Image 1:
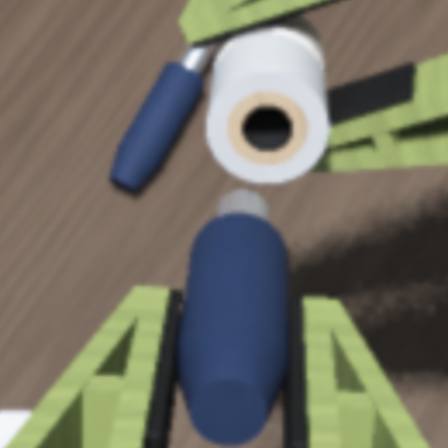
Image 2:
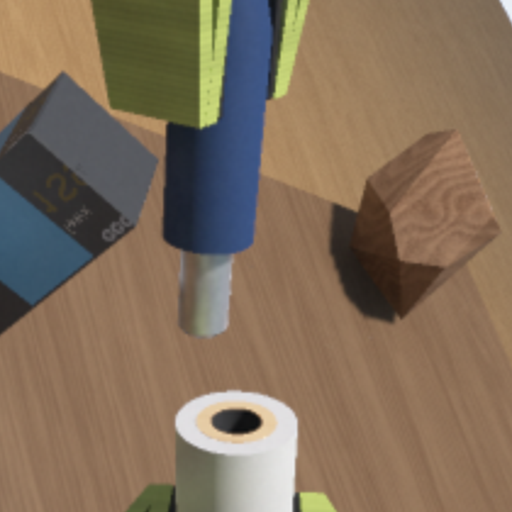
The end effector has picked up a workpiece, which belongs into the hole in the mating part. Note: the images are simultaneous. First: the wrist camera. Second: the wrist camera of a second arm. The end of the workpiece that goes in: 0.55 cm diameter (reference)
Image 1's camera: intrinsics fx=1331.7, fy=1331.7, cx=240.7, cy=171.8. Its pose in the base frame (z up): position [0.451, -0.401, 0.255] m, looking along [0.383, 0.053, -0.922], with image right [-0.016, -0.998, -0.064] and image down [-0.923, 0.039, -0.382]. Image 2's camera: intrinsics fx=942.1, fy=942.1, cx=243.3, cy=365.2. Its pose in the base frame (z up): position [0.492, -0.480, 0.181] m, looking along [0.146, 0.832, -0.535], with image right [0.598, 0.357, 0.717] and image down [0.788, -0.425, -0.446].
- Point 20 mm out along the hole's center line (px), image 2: (241, 250)
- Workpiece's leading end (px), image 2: (201, 330)
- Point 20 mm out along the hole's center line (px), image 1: (264, 213)
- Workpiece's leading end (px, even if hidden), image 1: (242, 210)
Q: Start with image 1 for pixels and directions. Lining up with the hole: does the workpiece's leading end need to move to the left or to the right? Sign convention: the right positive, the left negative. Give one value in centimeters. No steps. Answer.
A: 0.23
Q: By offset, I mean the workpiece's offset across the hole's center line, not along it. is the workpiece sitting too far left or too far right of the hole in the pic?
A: too far left
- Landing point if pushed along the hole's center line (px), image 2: (201, 399)
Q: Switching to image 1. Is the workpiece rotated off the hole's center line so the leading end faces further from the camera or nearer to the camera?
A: Further
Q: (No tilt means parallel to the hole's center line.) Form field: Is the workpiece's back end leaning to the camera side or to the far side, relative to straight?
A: The back end leans 3° to the camera side.
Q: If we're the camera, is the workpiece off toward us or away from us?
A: away from us
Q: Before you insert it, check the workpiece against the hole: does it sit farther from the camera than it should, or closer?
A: Farther
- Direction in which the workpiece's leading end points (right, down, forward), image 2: [-0.08, 0.87, 0.48]
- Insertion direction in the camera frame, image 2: [-0.03, 0.89, 0.46]
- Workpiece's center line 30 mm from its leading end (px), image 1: (232, 355)
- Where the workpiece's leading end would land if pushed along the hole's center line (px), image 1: (244, 174)
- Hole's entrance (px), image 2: (236, 421)
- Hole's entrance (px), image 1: (267, 128)
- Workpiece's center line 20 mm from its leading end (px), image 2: (213, 152)
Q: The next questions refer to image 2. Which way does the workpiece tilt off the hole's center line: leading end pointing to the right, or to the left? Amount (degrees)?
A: Left, 3°
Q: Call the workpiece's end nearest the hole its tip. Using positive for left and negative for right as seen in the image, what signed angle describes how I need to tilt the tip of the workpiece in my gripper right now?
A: -3°
